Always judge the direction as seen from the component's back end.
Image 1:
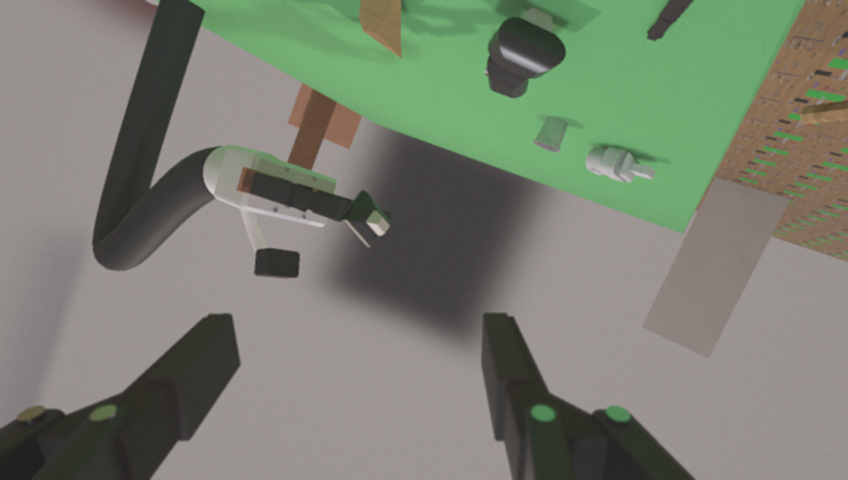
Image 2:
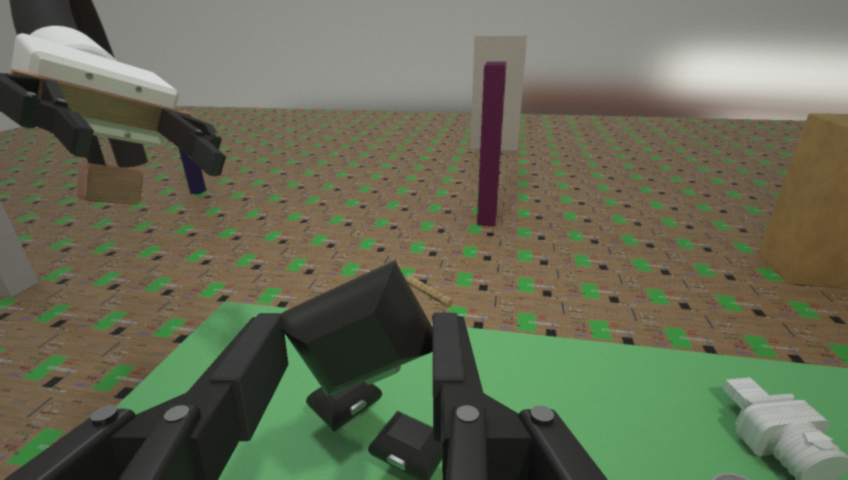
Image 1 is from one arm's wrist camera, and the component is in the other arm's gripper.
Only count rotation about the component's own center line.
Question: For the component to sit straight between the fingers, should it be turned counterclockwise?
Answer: no
